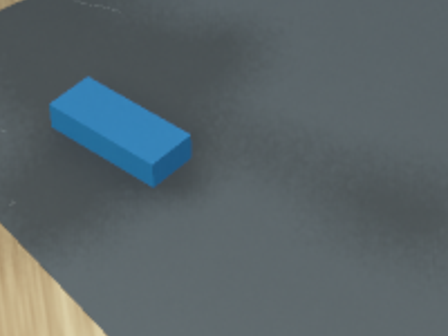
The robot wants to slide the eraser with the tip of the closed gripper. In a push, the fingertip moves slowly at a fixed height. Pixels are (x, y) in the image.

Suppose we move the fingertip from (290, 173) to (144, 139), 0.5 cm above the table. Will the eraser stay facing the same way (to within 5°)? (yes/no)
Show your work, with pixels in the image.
In the image, it goes mostly left.
The center of mass is at (119, 130).
The push's line passes through the center of mass.
Pushing left, through the center of mass, slides it with almost no turn.
Answer: yes
